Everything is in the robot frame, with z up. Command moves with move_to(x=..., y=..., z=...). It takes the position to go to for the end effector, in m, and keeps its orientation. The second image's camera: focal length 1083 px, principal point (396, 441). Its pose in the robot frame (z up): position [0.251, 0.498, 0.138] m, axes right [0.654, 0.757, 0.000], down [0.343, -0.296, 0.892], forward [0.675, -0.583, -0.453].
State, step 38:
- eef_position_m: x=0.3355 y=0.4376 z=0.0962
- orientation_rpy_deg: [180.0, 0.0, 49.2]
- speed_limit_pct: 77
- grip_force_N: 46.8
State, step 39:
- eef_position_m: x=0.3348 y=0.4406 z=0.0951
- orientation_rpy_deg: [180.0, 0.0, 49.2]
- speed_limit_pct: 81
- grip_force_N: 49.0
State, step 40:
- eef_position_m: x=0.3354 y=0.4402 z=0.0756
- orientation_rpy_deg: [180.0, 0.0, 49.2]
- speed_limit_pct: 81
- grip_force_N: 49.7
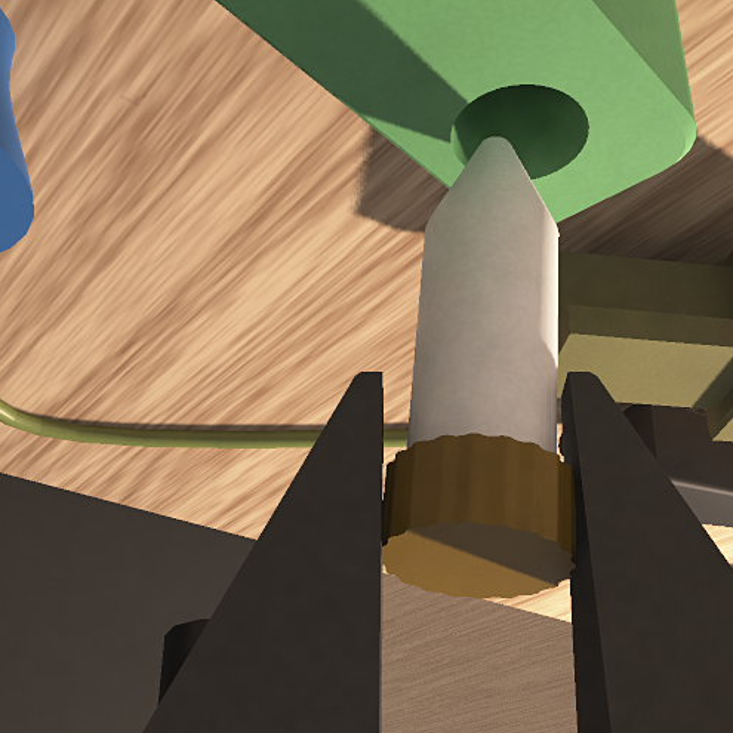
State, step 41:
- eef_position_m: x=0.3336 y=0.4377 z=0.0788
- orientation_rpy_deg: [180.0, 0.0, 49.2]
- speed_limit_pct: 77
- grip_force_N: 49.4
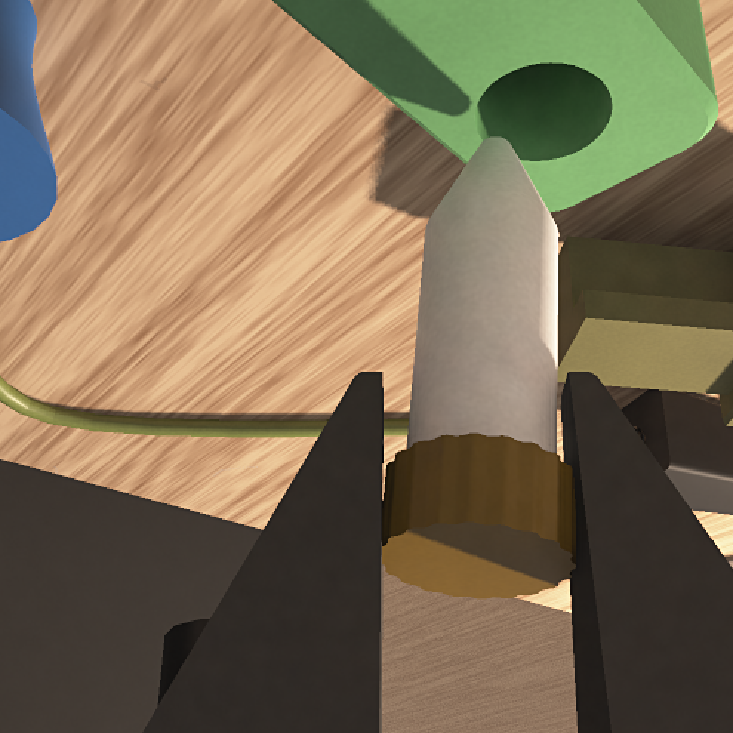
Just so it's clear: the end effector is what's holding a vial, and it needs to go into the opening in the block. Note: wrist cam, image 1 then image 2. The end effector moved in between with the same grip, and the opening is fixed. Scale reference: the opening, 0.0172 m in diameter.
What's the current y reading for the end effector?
0.4377

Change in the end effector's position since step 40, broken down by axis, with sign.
x=-0.0018 y=-0.0025 z=0.0032

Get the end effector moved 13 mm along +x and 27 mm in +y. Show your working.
Now at x=0.3336 y=0.4377 z=0.0788
Move by x=0.0130 y=0.0270 z=0.0000
x: 0.3336 + 0.0130 = 0.3466
y: 0.4377 + 0.0270 = 0.4647
z: 0.0788 + 0.0000 = 0.0788
Final answer: move_to(x=0.3466, y=0.4647, z=0.0788)
